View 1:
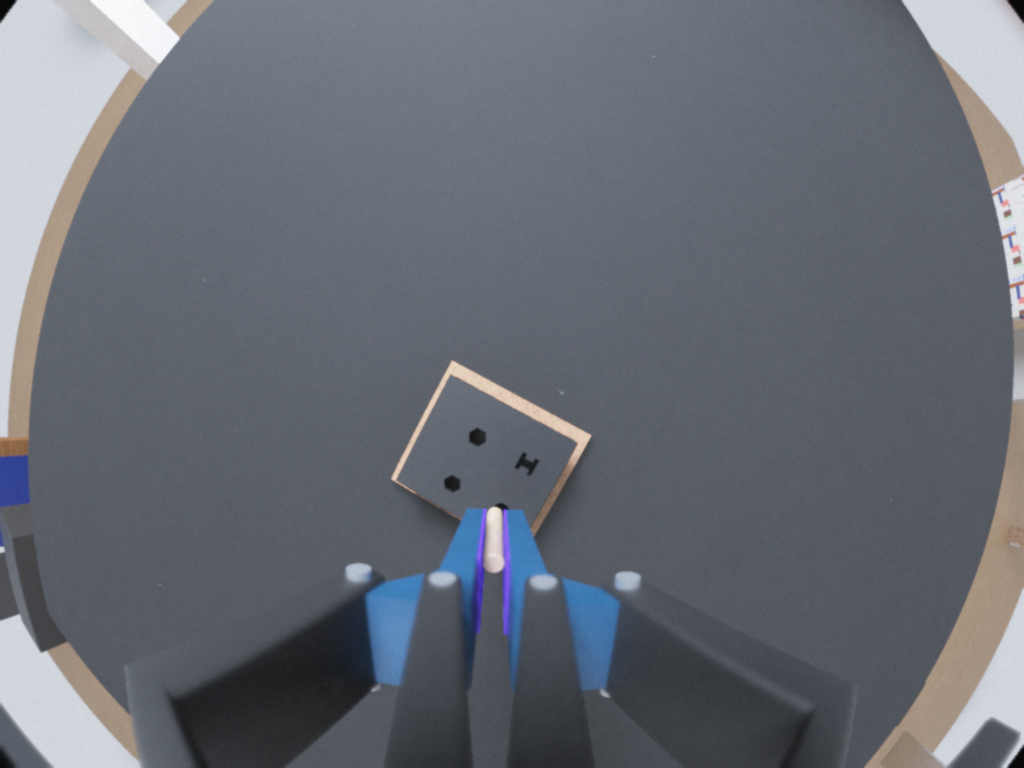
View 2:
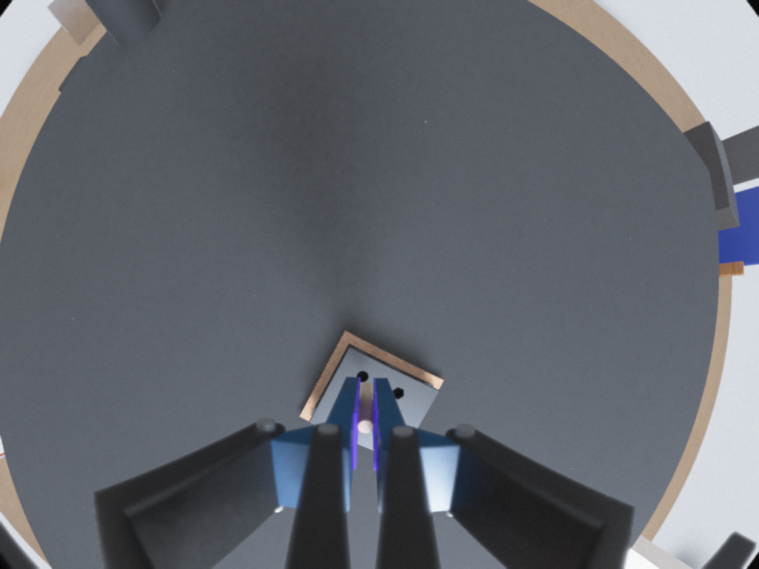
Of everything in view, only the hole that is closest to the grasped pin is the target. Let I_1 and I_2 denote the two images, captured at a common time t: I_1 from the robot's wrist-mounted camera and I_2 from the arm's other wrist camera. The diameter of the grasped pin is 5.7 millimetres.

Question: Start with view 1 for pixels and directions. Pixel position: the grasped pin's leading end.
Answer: [494, 514]
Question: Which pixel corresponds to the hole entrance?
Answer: [500, 510]
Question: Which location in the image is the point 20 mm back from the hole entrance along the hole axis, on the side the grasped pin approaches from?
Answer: [496, 525]
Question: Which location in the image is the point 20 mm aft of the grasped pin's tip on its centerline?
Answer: [494, 530]
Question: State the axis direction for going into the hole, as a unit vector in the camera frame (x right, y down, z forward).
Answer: [0.06, 0.06, 1.00]
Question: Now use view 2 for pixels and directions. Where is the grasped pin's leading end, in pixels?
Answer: [366, 387]
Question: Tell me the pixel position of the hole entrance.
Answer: [362, 376]
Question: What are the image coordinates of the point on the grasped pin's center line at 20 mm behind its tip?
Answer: [366, 400]
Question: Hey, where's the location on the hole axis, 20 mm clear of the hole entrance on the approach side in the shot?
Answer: [365, 387]
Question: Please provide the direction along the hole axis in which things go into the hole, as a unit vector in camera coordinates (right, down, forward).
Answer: [-0.13, 0.05, 0.99]
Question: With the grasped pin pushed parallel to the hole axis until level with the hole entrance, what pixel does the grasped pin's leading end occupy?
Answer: [364, 380]
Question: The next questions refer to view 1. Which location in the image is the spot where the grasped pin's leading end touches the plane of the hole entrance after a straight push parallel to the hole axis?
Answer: [498, 505]
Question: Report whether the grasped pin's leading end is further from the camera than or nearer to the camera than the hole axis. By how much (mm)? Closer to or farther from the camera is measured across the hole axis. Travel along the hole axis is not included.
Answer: 2 mm nearer
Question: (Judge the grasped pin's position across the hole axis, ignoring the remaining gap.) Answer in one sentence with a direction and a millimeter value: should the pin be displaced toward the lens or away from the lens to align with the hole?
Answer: It should be displaced 2 mm away from the lens.
